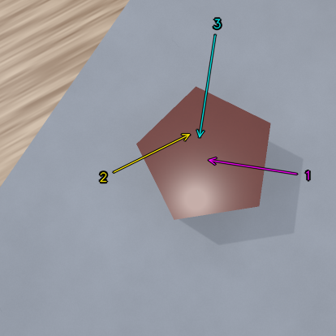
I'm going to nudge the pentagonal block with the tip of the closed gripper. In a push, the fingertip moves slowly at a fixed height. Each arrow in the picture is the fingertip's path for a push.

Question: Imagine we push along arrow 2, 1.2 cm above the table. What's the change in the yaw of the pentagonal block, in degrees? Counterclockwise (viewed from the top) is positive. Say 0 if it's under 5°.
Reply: -26

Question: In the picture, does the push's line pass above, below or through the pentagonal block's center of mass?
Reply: Above it

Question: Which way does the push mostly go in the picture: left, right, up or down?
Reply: right

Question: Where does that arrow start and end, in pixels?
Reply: From (113, 172) to (189, 134)
